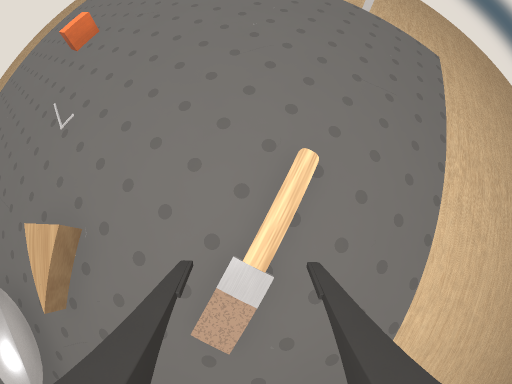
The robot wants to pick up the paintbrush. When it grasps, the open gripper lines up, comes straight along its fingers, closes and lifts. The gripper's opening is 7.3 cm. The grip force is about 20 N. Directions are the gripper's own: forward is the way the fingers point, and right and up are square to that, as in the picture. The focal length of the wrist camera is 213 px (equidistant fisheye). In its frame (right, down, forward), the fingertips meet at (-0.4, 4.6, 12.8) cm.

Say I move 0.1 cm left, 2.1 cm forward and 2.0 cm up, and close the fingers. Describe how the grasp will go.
The fingers miss it, and close on air.

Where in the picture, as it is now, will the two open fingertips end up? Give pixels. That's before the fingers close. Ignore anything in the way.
(196, 222) and (302, 223)

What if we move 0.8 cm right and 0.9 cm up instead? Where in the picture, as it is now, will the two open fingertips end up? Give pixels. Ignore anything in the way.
(204, 251) and (320, 251)

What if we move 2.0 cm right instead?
(223, 264) and (334, 262)

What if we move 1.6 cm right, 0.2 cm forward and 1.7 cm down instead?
(219, 282) and (324, 280)

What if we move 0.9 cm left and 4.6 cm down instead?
(189, 310) and (285, 313)
